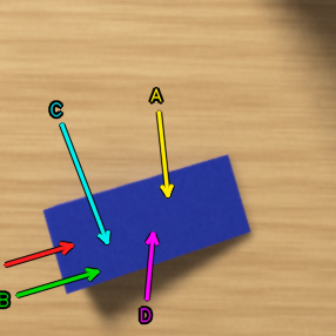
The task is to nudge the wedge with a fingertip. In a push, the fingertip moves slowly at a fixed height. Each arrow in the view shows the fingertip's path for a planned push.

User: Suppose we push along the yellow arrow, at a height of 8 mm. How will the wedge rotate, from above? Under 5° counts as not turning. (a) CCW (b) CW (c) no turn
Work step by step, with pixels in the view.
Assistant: The push goes from [159, 112] to [167, 195].
In the view, it goes mostly down.
The center of mass is at [128, 226].
The push's line passes right of the center of mass.
Pushing down, right of the center of mass, turns it clockwise.
Answer: b
